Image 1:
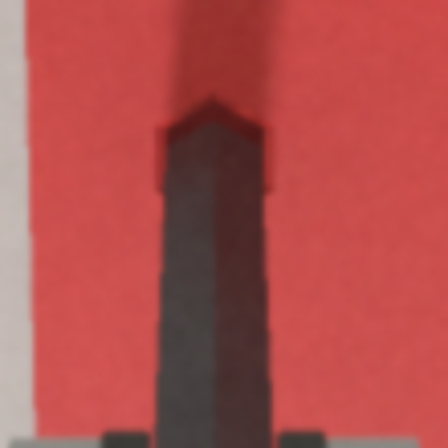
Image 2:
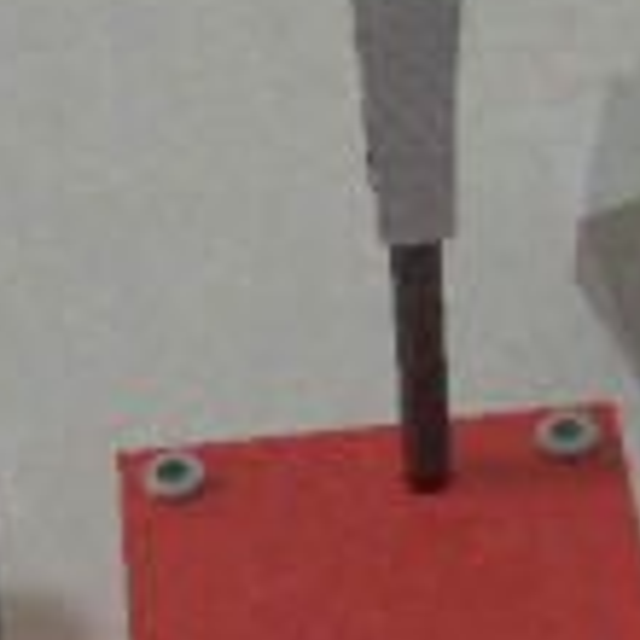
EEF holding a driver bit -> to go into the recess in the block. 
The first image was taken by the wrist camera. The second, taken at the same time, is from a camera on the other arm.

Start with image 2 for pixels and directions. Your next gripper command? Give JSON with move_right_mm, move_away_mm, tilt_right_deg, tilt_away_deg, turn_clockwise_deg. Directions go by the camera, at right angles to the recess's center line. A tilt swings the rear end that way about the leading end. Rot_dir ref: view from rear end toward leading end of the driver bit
{"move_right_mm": 0.1, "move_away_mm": 0.0, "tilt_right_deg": 0, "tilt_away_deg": 0, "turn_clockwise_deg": 0}
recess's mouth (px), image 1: [214, 158]
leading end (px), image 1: [213, 171]
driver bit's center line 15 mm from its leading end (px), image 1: [213, 302]
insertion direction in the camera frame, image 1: [0.00, -0.40, 0.92]
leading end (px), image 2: [427, 465]
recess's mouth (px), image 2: [428, 476]
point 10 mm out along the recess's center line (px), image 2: [424, 403]
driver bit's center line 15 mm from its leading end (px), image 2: [421, 354]
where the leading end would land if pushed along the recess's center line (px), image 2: [428, 476]
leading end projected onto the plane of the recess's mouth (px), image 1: [213, 160]
